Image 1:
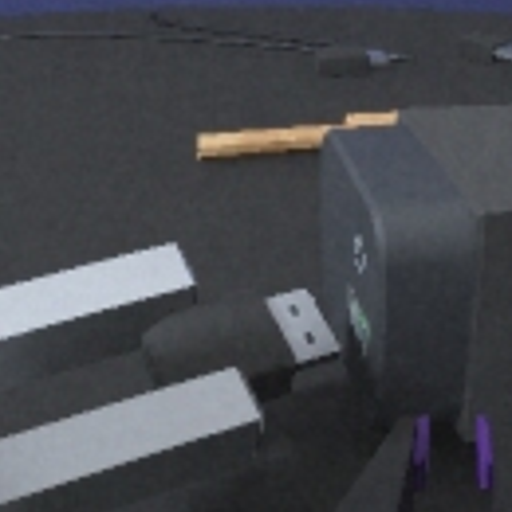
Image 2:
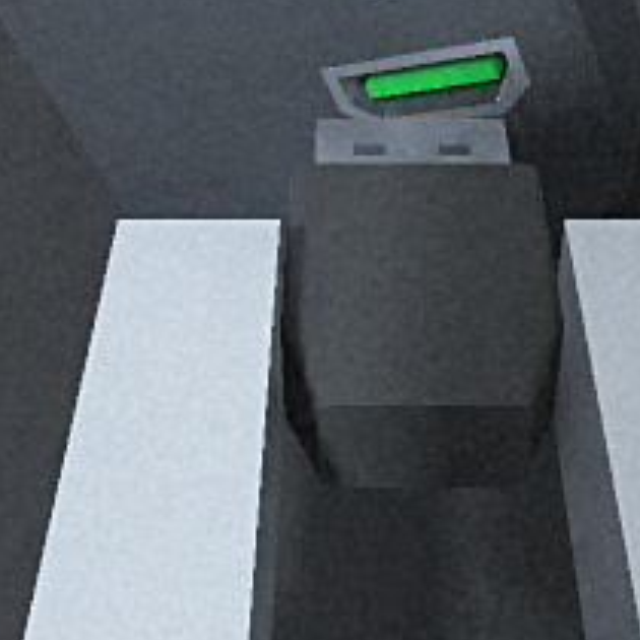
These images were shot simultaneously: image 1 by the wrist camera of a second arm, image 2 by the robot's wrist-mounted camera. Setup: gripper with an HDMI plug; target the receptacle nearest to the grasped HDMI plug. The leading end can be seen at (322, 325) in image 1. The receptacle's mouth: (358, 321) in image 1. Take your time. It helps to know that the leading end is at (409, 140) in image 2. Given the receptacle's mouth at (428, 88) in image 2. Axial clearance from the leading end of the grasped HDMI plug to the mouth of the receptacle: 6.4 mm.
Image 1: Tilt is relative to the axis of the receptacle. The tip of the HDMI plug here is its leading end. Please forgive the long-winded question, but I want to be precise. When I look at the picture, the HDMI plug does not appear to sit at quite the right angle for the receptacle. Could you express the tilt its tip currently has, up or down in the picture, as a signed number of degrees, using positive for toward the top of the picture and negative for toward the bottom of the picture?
+9°

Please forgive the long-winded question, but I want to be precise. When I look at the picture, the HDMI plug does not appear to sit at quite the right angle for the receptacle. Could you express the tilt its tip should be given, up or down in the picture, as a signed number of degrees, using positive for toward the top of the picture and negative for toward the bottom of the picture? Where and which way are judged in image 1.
-9°

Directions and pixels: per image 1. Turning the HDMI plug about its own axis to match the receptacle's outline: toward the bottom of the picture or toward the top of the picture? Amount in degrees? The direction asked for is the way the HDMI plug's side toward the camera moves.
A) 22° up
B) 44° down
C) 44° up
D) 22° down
A

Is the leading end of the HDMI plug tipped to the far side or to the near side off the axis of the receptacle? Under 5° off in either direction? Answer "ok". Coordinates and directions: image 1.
Far side

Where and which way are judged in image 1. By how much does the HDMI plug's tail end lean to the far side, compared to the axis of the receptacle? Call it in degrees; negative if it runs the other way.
-14

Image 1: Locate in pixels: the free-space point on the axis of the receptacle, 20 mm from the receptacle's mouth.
(243, 335)

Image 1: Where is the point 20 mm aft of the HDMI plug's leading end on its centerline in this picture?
(213, 357)

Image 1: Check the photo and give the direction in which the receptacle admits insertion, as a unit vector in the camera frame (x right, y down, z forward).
[0.96, -0.13, 0.27]

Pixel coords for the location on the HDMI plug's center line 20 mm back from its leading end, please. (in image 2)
(418, 324)

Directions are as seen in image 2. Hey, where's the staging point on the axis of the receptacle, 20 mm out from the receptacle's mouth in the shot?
(363, 268)

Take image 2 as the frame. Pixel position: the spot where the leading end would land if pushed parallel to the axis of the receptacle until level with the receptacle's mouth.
(428, 88)

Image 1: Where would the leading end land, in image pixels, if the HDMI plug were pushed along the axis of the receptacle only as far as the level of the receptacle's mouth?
(358, 321)

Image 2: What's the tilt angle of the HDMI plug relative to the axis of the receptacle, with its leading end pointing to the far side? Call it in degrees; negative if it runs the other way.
10

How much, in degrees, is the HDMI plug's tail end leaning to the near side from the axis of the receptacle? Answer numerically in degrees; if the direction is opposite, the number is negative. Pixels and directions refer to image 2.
10

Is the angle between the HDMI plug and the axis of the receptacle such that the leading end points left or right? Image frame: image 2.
Left
